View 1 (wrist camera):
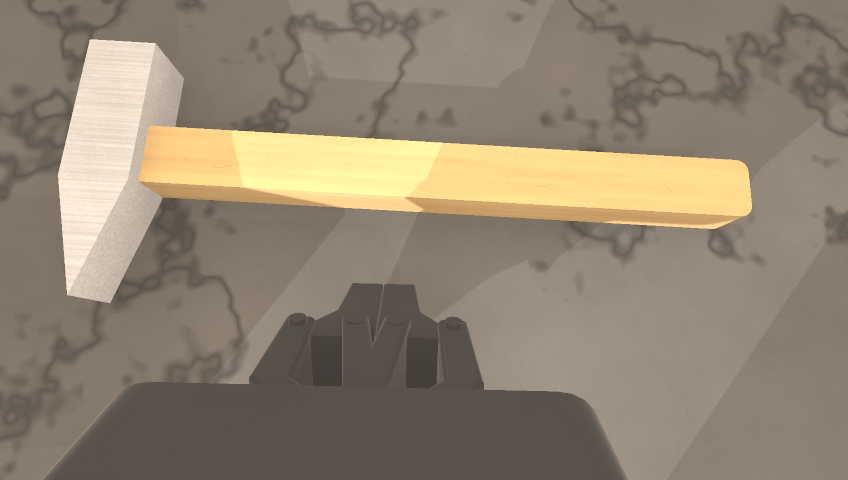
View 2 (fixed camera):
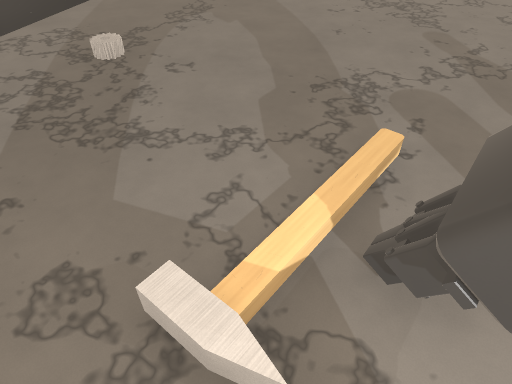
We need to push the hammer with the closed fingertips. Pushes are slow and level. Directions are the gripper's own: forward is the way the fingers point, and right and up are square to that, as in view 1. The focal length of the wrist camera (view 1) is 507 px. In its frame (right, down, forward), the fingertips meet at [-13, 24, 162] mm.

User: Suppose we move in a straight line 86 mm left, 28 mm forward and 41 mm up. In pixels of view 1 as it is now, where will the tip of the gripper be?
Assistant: [135, 160]

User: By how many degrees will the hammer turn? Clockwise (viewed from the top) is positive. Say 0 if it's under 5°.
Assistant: 0
